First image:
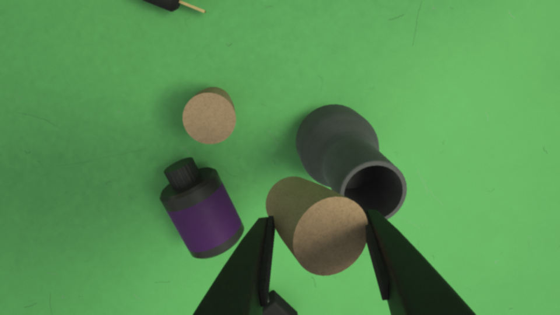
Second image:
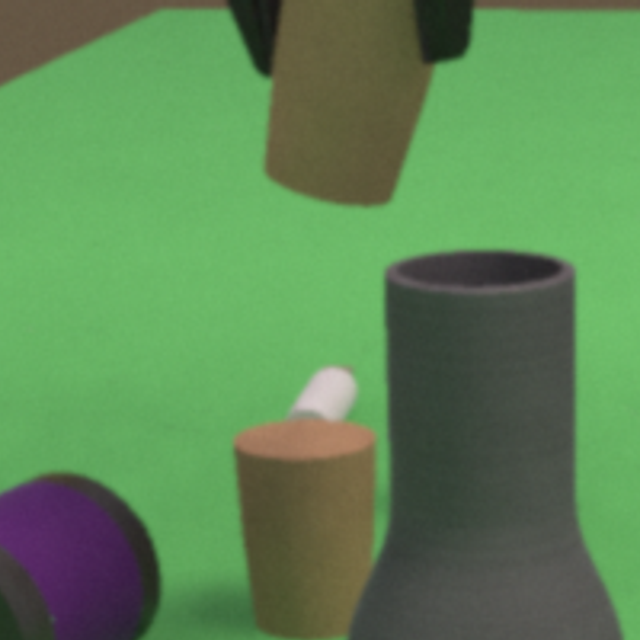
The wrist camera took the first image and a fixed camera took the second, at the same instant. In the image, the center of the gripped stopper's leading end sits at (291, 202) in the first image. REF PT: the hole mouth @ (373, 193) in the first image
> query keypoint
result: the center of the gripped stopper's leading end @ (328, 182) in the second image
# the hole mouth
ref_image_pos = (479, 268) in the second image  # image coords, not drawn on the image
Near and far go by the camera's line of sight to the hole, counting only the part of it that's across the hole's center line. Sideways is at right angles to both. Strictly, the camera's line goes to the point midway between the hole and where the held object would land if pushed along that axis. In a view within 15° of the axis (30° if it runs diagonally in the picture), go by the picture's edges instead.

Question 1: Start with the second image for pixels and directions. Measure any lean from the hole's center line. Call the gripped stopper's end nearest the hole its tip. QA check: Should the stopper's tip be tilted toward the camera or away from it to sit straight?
The tip should be tilted 7° toward the camera.
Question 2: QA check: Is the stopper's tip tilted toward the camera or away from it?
The tip is tilted 7° away from the camera.
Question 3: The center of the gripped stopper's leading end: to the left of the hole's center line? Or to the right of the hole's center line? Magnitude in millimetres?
left, 25.8 mm
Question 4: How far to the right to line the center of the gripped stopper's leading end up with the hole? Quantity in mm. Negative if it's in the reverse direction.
25.8
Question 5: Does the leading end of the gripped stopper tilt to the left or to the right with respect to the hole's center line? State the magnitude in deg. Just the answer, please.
left, 14°
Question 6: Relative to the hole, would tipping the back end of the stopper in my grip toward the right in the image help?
No
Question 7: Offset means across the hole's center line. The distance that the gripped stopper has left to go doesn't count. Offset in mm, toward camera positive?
-30.6 mm
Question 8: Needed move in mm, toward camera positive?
30.6 mm
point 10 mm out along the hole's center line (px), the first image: (380, 202)
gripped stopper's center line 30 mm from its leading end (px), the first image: (320, 227)
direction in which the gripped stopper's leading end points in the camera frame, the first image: [-0.33, -0.20, 0.92]
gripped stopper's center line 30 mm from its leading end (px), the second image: (363, 16)
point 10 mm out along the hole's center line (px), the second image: (479, 209)
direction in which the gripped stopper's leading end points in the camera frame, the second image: [-0.23, 0.86, 0.46]
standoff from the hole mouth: 9.4 mm
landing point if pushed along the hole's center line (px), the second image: (330, 235)
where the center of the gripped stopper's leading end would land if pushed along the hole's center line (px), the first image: (288, 193)
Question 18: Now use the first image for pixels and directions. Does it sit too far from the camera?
No.
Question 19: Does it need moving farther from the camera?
Yes.
